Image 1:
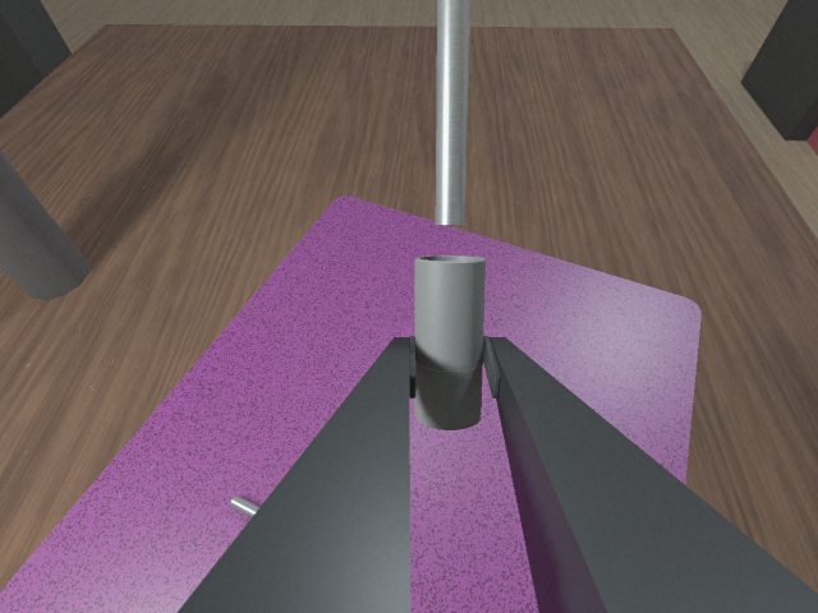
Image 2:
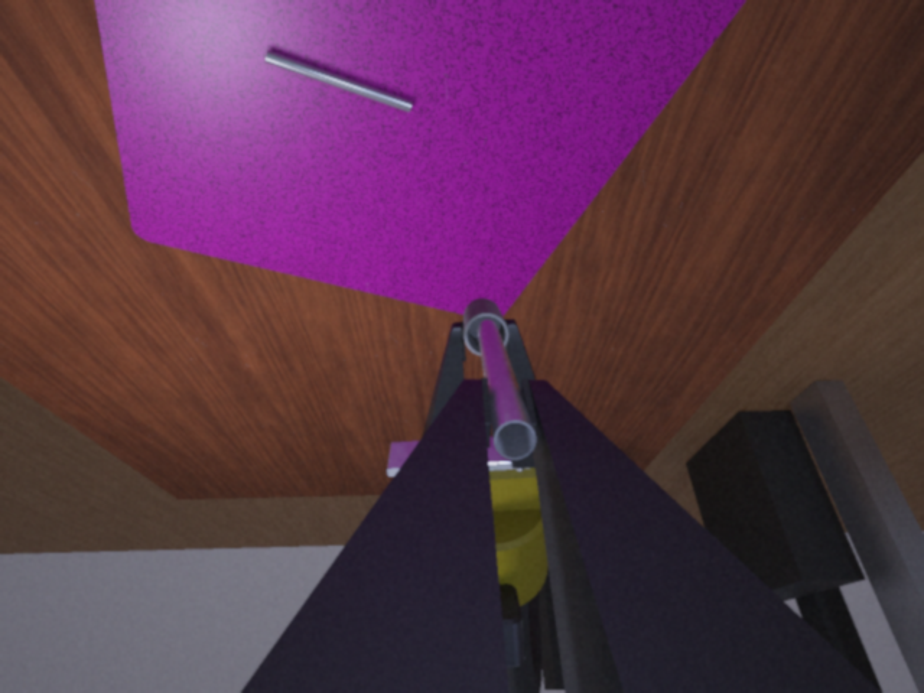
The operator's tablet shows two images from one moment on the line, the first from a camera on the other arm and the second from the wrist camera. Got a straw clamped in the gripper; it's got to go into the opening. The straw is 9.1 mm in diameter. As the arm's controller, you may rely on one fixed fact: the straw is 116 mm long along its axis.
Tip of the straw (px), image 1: (450, 224)
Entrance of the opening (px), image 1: (450, 258)
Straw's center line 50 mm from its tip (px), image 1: (453, 40)
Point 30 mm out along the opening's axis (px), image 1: (451, 150)
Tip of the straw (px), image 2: (487, 330)
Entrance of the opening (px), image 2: (486, 335)
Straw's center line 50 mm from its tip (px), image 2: (495, 359)
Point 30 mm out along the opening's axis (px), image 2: (489, 351)
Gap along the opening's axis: 9.6 mm
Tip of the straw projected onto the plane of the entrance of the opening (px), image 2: (486, 325)
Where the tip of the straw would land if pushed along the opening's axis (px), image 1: (450, 257)
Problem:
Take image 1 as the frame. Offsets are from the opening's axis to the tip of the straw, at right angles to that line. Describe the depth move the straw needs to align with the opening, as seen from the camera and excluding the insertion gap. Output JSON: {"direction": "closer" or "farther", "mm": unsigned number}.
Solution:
{"direction": "closer", "mm": 4.4}
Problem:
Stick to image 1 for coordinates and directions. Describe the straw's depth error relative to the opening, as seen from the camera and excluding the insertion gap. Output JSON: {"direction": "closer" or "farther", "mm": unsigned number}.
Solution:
{"direction": "farther", "mm": 4.4}
